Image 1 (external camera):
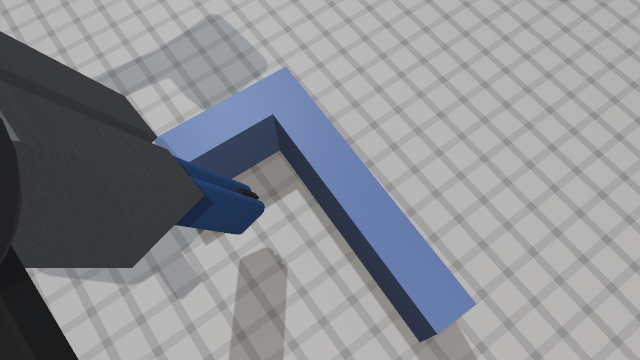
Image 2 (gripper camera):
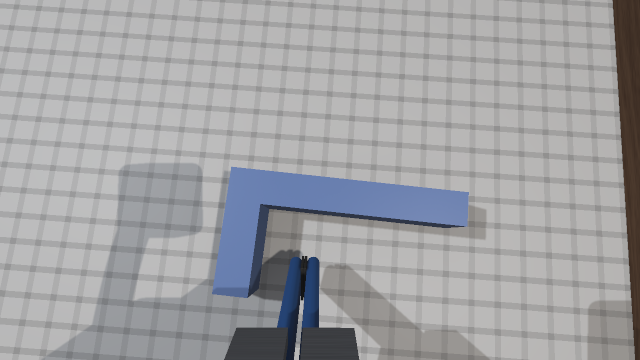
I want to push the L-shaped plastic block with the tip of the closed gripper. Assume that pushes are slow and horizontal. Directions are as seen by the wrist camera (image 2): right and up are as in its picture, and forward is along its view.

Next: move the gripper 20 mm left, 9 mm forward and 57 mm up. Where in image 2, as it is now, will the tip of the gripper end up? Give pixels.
[267, 157]

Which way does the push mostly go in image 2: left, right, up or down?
up

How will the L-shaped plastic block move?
It slides, and turns clockwise by about 20° (seen from above).

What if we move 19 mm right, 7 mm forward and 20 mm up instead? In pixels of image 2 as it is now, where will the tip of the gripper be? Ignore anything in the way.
[342, 229]

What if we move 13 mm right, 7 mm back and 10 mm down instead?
[332, 295]

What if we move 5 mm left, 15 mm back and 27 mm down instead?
[292, 339]

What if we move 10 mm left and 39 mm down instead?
[285, 348]

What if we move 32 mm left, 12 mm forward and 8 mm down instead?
[244, 279]
